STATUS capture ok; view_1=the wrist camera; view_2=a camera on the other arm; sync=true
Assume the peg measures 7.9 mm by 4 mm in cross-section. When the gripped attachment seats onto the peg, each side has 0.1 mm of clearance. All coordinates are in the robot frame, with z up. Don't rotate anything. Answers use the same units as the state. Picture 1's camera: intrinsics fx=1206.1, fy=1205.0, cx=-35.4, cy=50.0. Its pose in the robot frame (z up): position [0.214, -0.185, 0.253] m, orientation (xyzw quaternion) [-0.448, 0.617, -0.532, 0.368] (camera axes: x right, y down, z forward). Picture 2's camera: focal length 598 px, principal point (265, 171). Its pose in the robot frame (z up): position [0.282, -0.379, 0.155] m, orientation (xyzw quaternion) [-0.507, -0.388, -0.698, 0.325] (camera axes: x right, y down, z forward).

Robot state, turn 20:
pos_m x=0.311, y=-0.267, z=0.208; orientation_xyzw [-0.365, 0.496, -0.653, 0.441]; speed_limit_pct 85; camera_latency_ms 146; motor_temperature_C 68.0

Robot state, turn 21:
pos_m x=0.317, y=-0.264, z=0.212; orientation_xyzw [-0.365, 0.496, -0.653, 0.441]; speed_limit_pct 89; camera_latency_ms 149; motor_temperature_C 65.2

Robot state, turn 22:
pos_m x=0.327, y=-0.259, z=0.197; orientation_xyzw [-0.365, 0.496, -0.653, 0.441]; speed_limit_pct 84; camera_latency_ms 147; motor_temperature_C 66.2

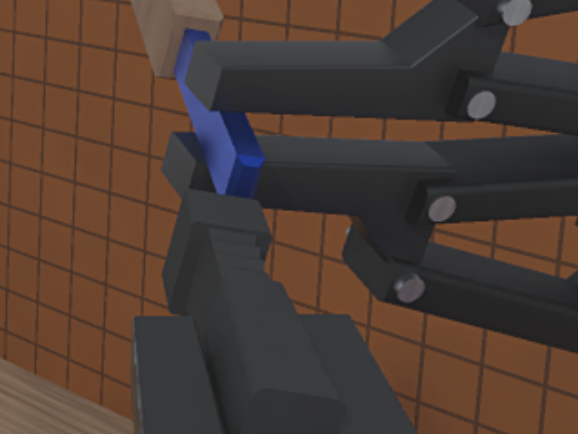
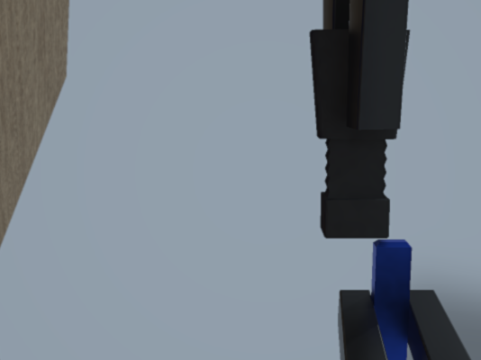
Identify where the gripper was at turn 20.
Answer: x=0.311, y=-0.267, z=0.208
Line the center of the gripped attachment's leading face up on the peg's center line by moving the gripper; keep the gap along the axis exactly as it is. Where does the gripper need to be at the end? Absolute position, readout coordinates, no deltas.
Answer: x=0.324, y=-0.262, z=0.205
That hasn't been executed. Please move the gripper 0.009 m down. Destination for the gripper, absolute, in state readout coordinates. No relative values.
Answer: x=0.327, y=-0.259, z=0.188
